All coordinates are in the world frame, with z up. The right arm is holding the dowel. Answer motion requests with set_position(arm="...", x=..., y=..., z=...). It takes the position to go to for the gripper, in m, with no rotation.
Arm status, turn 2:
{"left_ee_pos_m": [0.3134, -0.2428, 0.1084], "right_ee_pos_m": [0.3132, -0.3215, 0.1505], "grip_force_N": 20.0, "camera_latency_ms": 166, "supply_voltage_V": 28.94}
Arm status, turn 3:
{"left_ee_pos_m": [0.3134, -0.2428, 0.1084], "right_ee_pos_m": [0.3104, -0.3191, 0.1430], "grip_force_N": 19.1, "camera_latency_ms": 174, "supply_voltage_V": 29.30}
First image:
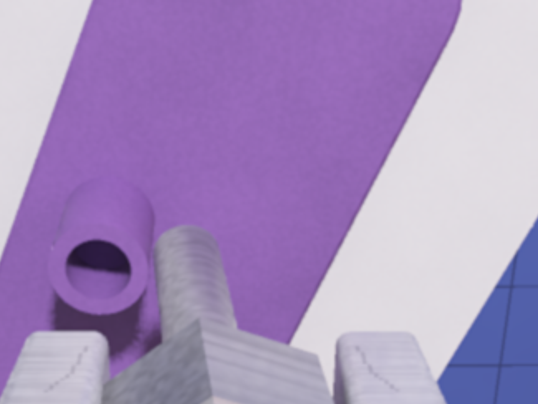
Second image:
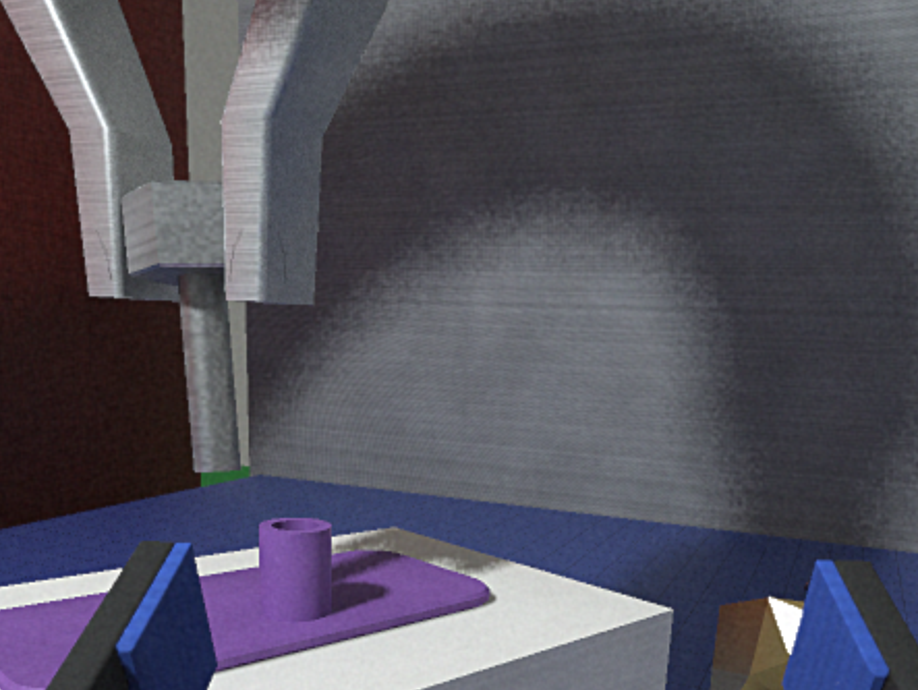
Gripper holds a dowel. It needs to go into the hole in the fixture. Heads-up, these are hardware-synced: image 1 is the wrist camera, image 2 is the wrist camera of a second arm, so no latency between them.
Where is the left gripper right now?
[0.3134, -0.2428, 0.1084]

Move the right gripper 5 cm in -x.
set_position(arm="right", x=0.2604, y=-0.3191, z=0.1430)
